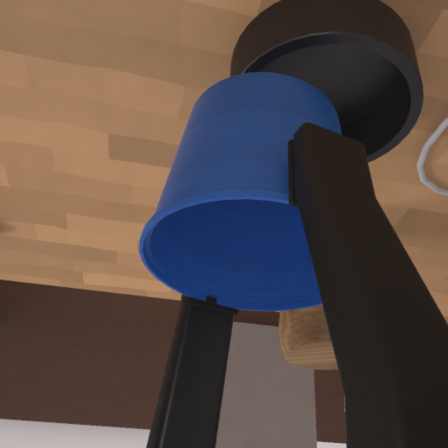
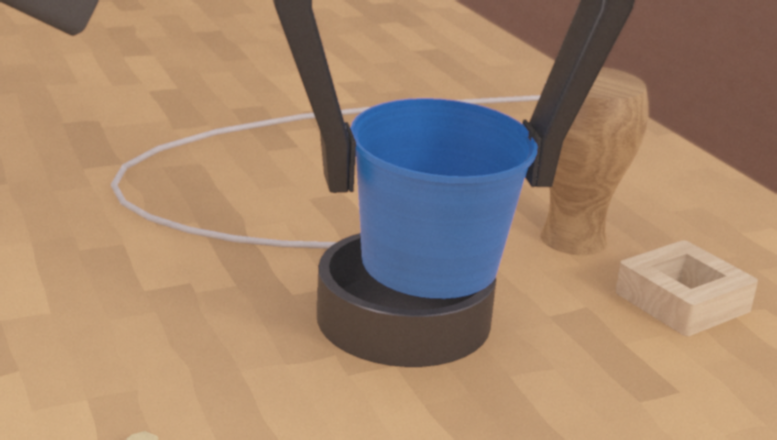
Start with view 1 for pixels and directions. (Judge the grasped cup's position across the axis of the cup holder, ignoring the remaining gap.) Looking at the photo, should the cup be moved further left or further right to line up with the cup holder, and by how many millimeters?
Further right, 20.3 mm
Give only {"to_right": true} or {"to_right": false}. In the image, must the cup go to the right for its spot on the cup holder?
{"to_right": true}
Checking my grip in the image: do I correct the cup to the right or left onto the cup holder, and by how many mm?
Right, 20.3 mm
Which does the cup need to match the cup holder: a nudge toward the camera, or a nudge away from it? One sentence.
It needs a nudge away from the camera.
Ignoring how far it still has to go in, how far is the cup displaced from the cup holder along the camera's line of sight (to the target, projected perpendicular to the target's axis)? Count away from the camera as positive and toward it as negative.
-9.5 mm
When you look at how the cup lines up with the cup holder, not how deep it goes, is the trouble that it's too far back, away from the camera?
No
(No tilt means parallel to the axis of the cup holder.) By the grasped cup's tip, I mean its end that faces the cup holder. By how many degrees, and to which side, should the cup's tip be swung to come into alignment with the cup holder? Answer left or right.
2 degrees, left
